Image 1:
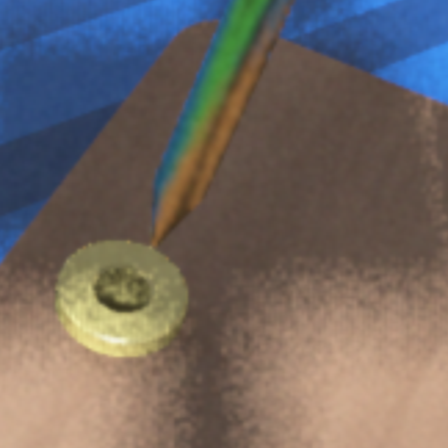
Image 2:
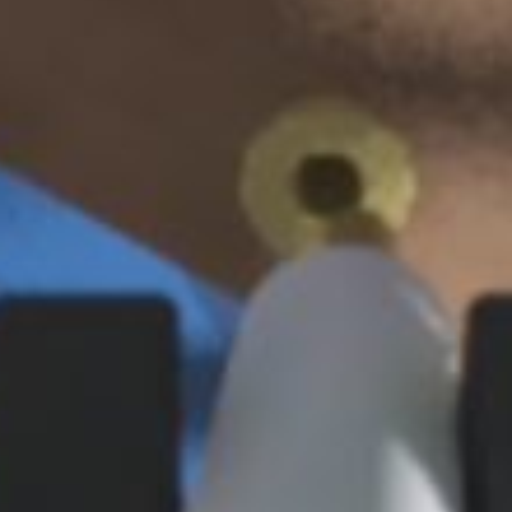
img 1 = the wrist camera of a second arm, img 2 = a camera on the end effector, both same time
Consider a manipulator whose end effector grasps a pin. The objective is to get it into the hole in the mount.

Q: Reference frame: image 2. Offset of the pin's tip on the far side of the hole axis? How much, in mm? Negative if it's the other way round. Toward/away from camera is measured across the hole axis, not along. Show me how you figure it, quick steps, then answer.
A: Image 2: leading end at (362, 218), hole at (327, 188)
Image 1: leading end at (154, 244), hole at (123, 288)
Let g be the gap along the axis, d the offset away from image 2's camera, and s the offset to the right in image 2
s ≈ 2.6 mm
In image 2 it looks 2.9 mm out along the axis: 0.42 g + 0.91 d - 0.01 s = 2.9
In image 1 it looks 5.4 mm out along the axis: 0.64 g - 0.31 d - 0.71 s = 5.4
Solving: g = 10.5 mm, d = -1.6 mm
Answer: -1.6

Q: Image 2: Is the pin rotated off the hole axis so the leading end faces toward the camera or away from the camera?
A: Away

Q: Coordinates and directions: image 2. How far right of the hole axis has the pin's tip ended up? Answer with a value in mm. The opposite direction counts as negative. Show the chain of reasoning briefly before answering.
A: Leading end at (362, 218), hole at (327, 188)
Gap along the axis ≈ 10.5 mm
Pushed straight in, it lands at (353, 168)
Its miss has a component of 28.9 px right
Scale that way ≈ 11.17 px/mm
Offset = 28.9 / 11.17 = 2.6 mm
Answer: 2.6

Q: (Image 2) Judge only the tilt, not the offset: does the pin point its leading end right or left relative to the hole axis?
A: Right
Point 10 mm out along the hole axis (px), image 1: (133, 231)
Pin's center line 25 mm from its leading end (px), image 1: (233, 65)
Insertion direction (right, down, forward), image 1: [-0.09, 0.72, 0.69]
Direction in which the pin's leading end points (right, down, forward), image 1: [-0.28, 0.77, 0.57]
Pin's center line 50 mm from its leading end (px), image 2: (340, 399)
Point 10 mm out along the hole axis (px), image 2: (334, 236)
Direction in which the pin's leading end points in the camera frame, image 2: [0.08, -0.28, 0.96]
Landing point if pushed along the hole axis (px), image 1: (142, 303)

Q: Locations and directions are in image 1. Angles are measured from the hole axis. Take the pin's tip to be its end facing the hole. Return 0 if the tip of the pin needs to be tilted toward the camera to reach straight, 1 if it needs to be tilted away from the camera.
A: 1

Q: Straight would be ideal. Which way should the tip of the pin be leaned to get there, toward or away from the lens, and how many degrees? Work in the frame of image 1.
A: Away from the lens, 9°

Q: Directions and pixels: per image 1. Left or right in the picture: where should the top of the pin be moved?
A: Left
